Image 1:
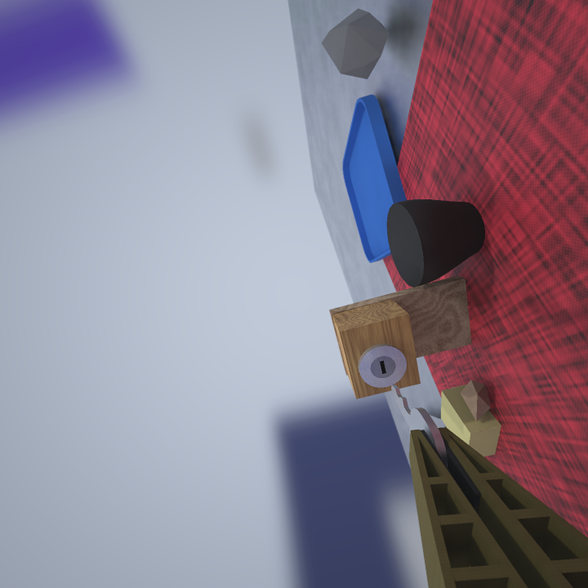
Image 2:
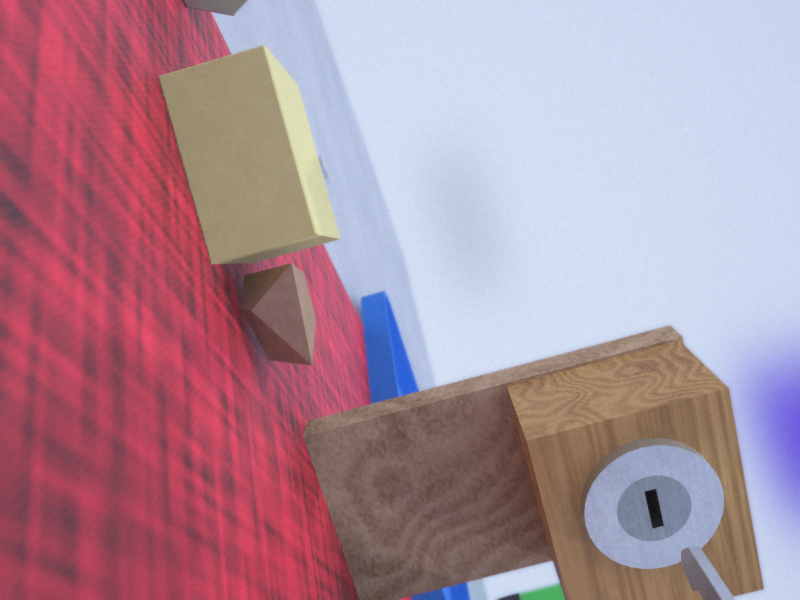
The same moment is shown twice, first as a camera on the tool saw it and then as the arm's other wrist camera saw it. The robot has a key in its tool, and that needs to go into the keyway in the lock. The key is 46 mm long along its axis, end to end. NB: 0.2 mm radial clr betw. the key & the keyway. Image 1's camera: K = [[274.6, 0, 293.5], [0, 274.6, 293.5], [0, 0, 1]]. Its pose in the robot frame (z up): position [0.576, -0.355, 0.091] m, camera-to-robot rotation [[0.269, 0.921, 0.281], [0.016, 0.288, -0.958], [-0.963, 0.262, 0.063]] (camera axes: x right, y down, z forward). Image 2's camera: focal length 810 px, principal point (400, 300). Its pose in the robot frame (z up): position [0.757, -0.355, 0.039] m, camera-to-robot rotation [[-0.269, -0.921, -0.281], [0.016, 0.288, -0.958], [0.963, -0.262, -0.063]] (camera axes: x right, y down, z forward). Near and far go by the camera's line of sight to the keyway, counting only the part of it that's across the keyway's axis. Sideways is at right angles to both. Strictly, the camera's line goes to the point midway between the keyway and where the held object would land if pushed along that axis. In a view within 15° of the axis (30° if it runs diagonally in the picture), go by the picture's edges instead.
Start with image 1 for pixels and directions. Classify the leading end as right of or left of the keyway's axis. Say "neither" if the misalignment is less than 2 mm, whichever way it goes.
neither
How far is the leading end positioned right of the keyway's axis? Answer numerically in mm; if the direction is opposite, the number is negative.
-0.6
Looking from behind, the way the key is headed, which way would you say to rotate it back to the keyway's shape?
Counterclockwise.
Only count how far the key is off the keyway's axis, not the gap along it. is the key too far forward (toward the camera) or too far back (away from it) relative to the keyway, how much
too far back, 0.6 mm
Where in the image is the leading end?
(393, 386)
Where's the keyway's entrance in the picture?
(383, 367)
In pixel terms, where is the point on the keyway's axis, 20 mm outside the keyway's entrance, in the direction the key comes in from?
(396, 390)
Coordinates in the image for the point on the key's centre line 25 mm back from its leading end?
(415, 425)
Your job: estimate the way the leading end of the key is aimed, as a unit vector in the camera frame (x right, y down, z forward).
[0.00, -0.29, 0.96]
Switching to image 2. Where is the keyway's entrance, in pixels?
(654, 508)
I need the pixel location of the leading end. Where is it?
(686, 556)
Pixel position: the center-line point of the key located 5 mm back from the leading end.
(698, 574)
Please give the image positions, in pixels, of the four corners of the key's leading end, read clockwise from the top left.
(681, 550), (692, 549), (691, 561), (680, 562)
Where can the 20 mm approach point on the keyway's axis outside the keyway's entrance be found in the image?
(693, 575)
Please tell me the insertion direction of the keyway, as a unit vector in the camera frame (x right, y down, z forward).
[-0.02, -0.29, 0.96]
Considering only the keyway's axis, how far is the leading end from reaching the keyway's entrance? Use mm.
16.0 mm
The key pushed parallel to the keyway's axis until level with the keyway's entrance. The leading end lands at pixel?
(655, 504)
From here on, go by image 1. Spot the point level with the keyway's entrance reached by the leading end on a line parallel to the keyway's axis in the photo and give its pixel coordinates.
(382, 368)
